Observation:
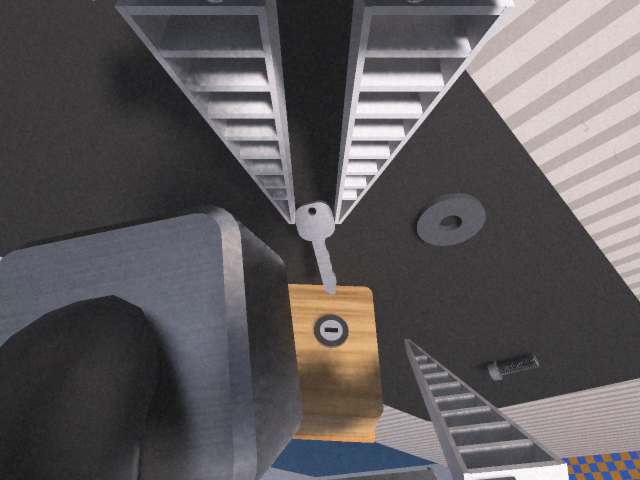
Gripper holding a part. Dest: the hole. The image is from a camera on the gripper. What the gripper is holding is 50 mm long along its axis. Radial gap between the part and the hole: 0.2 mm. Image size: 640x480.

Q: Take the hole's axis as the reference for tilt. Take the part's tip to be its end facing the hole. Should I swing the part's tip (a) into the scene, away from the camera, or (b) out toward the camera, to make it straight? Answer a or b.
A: a
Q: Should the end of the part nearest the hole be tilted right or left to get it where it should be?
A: left
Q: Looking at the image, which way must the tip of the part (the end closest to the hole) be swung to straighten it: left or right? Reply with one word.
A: left
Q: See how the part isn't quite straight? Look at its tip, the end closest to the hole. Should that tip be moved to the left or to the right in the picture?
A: Left
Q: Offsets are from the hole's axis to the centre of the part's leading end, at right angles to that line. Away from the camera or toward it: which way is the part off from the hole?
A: away
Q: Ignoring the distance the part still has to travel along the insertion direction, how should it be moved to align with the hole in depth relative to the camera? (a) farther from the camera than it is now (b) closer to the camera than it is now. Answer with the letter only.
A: b
